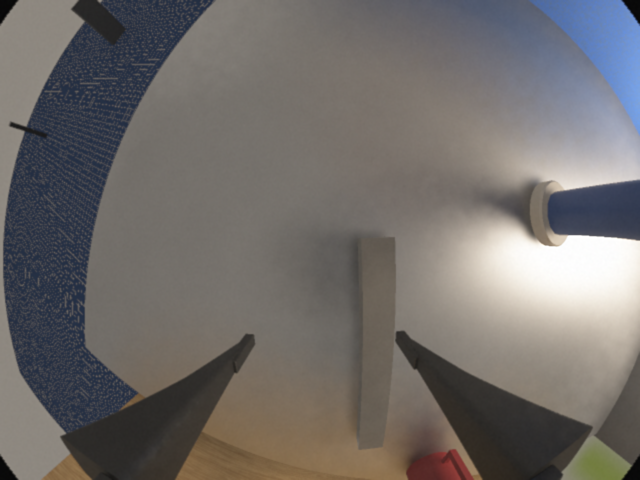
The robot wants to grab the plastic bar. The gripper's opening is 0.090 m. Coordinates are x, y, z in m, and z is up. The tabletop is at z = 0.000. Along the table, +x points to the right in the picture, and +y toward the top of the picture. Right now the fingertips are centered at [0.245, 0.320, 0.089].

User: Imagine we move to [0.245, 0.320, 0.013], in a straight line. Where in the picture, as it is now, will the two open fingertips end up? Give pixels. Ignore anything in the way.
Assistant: [276, 305] and [372, 303]

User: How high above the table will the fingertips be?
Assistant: 0.013 m

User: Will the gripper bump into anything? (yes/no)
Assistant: yes

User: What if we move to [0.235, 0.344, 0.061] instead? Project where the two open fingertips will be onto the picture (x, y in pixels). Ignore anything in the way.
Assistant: [249, 292] and [373, 291]

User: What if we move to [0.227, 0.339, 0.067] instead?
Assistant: [237, 300] and [363, 300]

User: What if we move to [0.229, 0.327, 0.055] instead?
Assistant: [246, 312] and [362, 311]

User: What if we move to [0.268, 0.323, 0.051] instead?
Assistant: [295, 317] and [408, 312]

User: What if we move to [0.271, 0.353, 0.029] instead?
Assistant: [301, 274] and [405, 271]

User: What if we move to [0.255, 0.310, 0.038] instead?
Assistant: [283, 325] and [388, 322]

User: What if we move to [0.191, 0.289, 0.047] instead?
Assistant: [212, 345] and [313, 351]

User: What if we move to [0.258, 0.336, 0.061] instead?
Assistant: [281, 305] and [402, 300]
